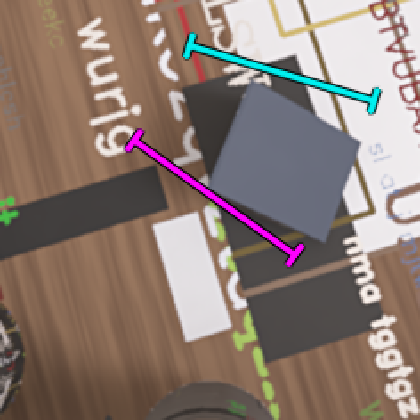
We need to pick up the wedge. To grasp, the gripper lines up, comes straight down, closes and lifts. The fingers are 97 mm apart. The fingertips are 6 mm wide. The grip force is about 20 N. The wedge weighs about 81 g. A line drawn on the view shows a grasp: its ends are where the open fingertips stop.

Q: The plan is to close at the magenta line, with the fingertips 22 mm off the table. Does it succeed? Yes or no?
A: No
